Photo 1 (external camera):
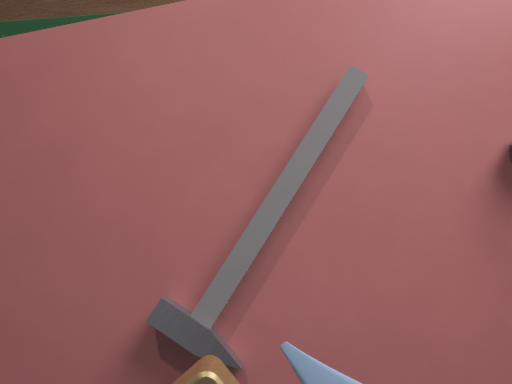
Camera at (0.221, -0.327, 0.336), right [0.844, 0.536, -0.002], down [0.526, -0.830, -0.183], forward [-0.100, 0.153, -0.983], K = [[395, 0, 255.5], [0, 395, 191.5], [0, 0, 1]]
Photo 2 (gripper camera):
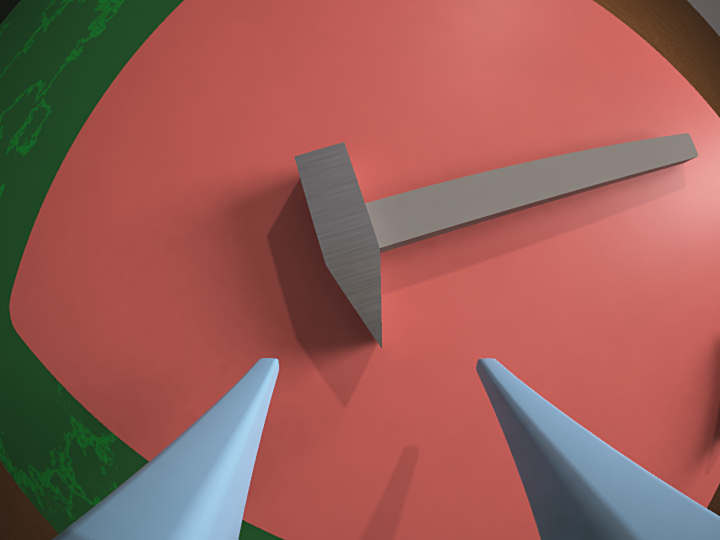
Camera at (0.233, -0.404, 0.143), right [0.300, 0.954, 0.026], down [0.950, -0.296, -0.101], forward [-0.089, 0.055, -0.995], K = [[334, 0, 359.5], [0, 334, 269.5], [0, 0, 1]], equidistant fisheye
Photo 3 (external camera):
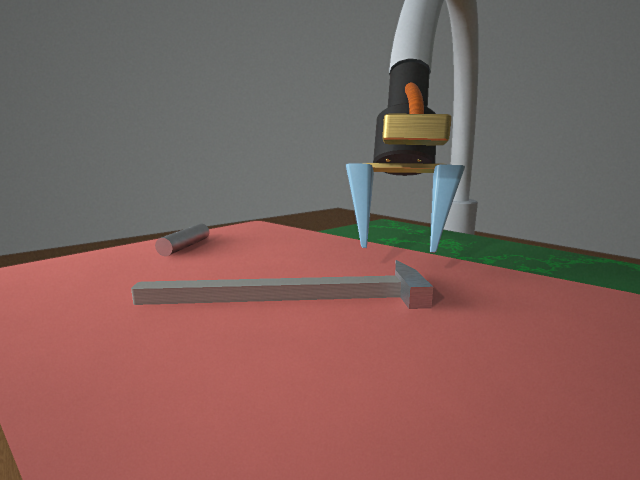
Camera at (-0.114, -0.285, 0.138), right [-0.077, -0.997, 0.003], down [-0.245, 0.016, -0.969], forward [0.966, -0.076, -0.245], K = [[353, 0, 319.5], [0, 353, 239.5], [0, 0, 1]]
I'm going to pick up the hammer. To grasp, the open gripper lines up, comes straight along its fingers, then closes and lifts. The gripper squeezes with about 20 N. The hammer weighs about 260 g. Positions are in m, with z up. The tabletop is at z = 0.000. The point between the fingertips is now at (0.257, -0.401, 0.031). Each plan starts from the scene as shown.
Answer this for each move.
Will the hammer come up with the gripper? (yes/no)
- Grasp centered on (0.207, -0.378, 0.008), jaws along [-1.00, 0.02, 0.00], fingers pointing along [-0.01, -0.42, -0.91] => yes
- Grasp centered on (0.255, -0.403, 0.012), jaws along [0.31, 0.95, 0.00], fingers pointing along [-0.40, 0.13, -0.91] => no
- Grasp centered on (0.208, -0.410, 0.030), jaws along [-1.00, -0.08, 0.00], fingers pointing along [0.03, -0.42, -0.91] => no
